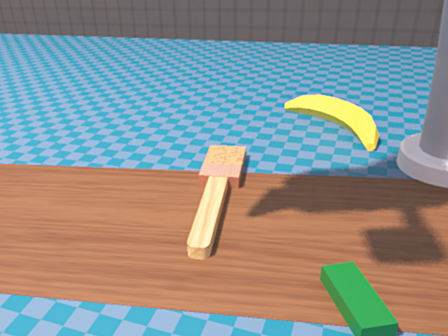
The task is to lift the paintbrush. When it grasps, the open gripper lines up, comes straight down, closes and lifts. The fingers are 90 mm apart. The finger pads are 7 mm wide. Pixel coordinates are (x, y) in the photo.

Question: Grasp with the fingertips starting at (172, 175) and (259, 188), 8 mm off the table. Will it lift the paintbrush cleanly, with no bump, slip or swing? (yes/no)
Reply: yes
